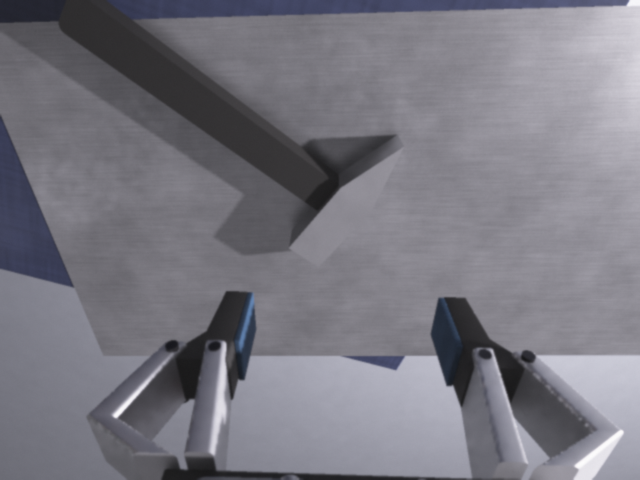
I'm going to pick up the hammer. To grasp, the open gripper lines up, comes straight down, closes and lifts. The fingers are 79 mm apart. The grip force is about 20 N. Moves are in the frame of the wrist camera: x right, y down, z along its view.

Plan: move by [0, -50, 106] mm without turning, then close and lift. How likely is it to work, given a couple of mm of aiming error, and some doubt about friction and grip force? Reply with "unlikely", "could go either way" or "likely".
likely
